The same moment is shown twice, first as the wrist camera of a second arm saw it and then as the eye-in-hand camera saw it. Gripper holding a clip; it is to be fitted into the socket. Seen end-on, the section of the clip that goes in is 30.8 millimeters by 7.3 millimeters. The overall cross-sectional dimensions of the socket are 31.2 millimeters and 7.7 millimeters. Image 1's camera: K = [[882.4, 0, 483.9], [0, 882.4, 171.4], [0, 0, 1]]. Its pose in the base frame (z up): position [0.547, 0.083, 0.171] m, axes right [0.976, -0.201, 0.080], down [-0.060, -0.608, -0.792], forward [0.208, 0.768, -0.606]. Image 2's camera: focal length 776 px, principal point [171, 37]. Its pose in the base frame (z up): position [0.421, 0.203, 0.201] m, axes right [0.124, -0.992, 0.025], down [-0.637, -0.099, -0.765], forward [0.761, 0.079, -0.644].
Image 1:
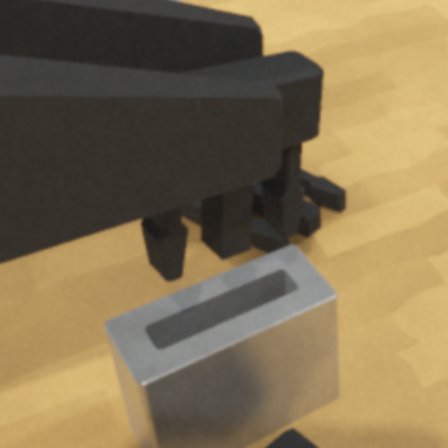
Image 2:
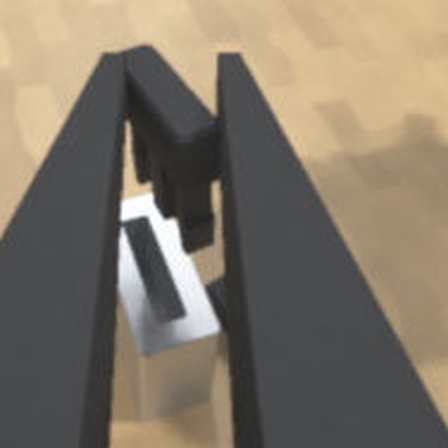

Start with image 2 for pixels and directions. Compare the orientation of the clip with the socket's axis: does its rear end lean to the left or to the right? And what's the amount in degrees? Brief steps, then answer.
Leading end at [173, 209]
30 mm back along its center line: [164, 108]
If it were straight, that would be at [176, 119]
The difference has a component of 12.6 px to the left
At about 4.79 px/mm, that's 12.6 / 4.79 = 2.6 mm
Its rear end leans asin(2.6 / 30) = 5° that way, so its leading end points to the right
Answer: left, 5°
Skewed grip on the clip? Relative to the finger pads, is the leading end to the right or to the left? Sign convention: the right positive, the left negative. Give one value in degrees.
3
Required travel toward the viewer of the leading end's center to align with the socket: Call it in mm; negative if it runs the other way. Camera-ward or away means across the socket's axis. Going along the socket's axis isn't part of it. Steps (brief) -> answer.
Image 2: leading end at [173, 209], socket at [152, 266]
Image 1: leading end at [226, 247], socket at [224, 307]
Let g be the gap along the axis, d the offset away from image 2's camera, and s the offset to the right in image 2
s ≈ 4.5 mm
In image 2 it looks 12.7 mm out along the axis: 0.55 g + 0.83 d - 0.02 s = 12.7
In image 1 it looks 11.1 mm out along the axis: 0.7 g - 0.01 d - 0.71 s = 11.1
Solving: g = 20.4 mm, d = 1.9 mm
Answer: 1.9
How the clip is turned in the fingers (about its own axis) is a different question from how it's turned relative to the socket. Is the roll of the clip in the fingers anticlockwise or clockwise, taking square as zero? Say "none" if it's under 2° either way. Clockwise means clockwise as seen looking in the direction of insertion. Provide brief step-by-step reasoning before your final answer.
Across its leading end, its midline runs from [158, 215] to [187, 203]
Square in the fingers, that would run from [157, 210] to [188, 208]
So it's rolled about 26° anticlockwise
Answer: anticlockwise
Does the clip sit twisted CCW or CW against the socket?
It sits twisted 7° CCW.
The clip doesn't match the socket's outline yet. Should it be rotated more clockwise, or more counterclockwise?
It should be rotated more clockwise.
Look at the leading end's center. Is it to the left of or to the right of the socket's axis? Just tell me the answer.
right
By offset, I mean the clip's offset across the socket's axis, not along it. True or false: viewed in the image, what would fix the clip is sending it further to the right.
False
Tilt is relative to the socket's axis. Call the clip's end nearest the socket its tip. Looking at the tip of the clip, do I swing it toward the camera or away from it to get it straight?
Away
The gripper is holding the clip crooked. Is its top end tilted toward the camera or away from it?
away
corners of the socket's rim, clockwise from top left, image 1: [142, 327], [283, 267], [300, 288], [157, 351]
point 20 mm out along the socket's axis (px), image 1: [214, 234]
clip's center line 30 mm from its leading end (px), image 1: [228, 107]
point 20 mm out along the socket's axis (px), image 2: [153, 216]
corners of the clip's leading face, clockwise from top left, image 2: [134, 178], [161, 168], [215, 243], [186, 256]
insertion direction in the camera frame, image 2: [-0.03, 0.76, 0.64]
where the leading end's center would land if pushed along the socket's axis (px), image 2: [170, 260]
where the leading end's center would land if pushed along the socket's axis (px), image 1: [235, 321]
